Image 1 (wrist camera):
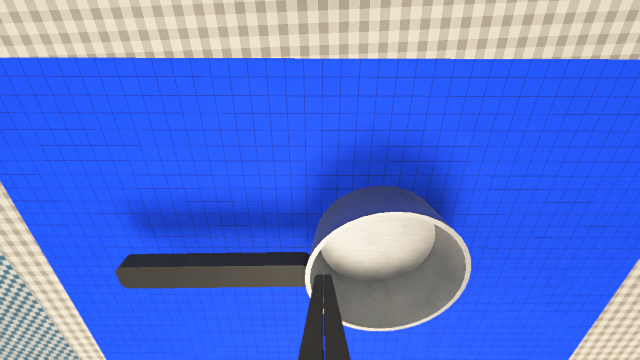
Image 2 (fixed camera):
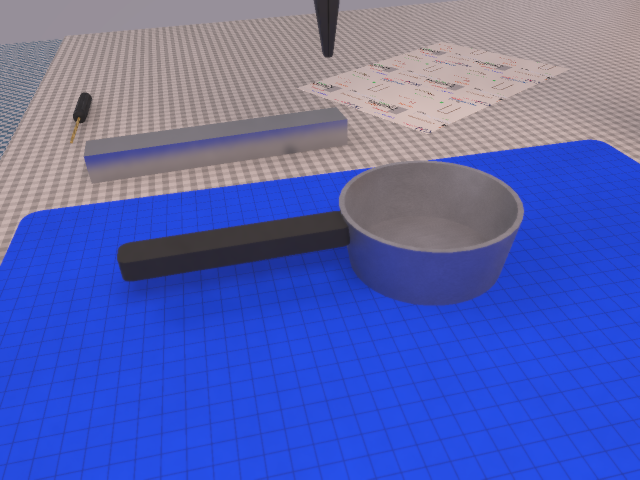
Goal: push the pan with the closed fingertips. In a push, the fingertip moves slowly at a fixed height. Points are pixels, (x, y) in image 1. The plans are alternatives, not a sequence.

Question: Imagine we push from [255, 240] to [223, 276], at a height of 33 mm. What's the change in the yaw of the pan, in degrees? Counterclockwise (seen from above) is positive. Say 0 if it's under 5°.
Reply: 11

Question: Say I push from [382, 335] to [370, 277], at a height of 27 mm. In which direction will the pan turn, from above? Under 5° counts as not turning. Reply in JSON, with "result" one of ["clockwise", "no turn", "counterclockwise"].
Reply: {"result": "no turn"}

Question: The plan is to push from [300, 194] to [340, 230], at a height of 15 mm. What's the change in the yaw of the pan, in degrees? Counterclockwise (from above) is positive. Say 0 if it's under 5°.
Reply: 0

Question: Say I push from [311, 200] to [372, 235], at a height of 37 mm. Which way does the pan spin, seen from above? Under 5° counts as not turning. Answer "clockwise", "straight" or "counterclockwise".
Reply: clockwise

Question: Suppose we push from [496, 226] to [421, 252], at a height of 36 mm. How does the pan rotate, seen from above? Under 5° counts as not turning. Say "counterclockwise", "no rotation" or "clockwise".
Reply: no rotation

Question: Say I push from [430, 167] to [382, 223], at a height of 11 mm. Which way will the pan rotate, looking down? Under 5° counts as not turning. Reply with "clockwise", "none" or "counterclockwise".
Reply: none

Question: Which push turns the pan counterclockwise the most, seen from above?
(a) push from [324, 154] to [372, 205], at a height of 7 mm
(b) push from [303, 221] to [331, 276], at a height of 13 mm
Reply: (b)
